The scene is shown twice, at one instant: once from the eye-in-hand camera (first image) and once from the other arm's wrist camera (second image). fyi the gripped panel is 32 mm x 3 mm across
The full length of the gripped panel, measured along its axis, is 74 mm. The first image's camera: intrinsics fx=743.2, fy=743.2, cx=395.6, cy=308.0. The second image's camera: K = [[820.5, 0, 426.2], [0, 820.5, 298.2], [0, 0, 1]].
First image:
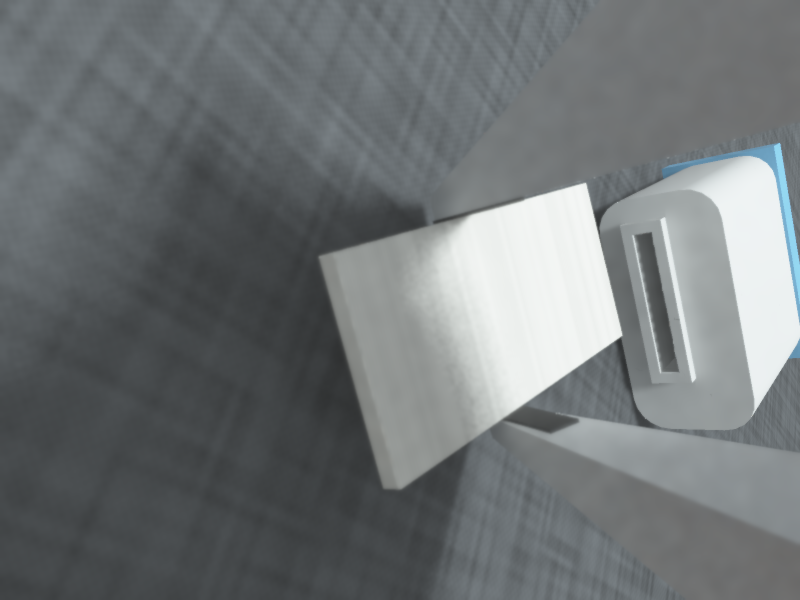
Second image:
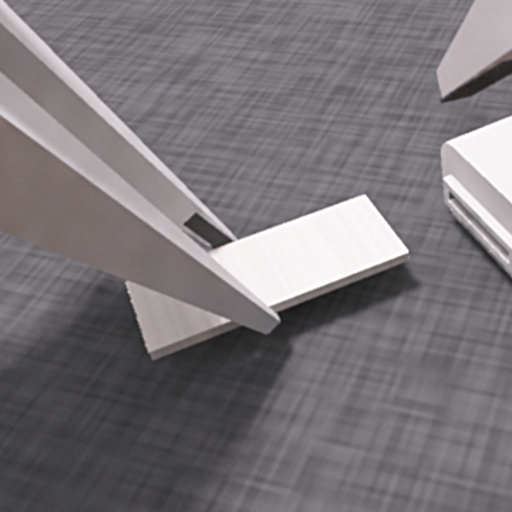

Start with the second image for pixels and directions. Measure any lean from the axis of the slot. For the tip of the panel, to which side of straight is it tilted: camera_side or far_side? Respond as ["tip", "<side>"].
["tip", "camera_side"]

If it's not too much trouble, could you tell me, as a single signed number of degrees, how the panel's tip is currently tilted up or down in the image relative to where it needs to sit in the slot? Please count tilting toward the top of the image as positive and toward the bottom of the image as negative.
-2°

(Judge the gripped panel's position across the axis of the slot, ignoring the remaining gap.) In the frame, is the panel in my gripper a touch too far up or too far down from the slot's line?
up

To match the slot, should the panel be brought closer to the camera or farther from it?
Closer

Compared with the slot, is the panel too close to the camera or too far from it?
Too far

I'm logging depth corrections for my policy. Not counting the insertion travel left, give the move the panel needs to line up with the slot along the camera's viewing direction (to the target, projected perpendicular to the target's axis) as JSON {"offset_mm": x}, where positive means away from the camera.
{"offset_mm": -12.5}
